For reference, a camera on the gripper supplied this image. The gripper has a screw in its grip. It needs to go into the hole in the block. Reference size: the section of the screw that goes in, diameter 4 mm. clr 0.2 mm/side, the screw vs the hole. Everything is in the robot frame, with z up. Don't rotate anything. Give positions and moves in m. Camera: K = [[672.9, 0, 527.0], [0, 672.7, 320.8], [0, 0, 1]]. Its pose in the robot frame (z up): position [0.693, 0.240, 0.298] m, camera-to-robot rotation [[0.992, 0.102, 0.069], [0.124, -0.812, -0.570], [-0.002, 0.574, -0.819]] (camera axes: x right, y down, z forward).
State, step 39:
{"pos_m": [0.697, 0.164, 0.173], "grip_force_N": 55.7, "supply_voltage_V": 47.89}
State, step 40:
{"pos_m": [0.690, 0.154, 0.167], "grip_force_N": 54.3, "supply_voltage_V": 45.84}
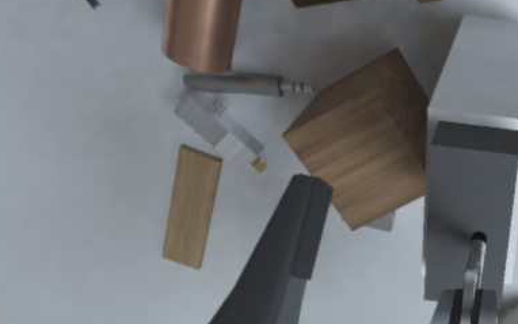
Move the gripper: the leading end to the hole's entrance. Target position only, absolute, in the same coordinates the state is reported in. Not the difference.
[0.690, 0.155, 0.166]
